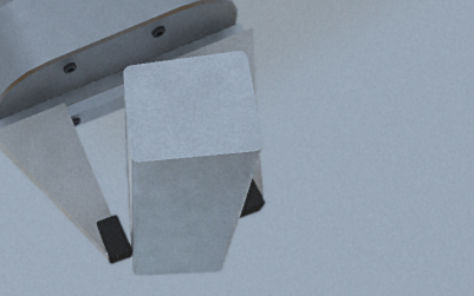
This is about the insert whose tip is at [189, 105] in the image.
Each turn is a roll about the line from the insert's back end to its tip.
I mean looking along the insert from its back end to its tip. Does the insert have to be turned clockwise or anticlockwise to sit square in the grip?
Clockwise

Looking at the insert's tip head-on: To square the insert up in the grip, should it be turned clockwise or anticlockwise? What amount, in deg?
Anticlockwise, 18.3 deg

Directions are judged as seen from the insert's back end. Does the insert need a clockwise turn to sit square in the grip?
Yes

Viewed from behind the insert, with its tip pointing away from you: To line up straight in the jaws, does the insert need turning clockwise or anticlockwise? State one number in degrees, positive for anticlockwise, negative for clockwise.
-18.3
